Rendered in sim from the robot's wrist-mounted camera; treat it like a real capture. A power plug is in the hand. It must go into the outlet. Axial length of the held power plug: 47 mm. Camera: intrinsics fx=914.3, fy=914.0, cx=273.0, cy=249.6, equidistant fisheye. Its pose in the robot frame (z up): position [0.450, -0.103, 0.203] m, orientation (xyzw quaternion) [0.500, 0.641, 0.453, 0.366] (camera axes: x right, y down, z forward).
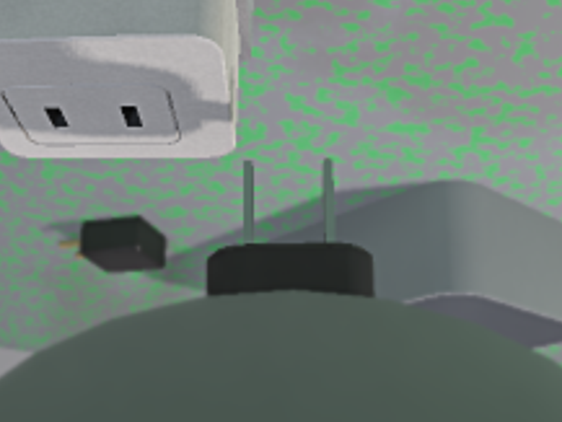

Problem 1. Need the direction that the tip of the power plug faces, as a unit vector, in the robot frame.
[-0.02, -0.03, -1.00]
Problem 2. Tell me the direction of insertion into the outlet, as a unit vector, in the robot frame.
[0.00, 0.00, -1.00]
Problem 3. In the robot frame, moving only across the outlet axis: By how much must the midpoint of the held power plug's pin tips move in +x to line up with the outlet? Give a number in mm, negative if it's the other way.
4
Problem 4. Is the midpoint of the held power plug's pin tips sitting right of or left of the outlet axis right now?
Right
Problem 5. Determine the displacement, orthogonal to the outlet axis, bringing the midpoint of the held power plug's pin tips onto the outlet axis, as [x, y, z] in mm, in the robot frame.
[4.4, -31.8, 0.0]
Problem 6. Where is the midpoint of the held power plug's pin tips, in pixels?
(287, 165)
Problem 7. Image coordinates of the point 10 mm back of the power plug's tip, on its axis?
(289, 223)
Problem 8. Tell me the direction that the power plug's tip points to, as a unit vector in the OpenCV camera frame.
[-0.01, -0.95, 0.30]
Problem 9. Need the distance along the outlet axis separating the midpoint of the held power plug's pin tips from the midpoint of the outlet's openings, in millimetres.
7
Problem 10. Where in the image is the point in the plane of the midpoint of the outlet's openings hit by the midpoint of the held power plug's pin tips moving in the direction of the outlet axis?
(288, 126)
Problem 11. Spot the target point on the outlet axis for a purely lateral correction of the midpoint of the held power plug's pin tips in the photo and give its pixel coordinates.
(89, 156)
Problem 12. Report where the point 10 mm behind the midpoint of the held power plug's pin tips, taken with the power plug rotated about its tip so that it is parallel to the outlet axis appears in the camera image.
(287, 223)
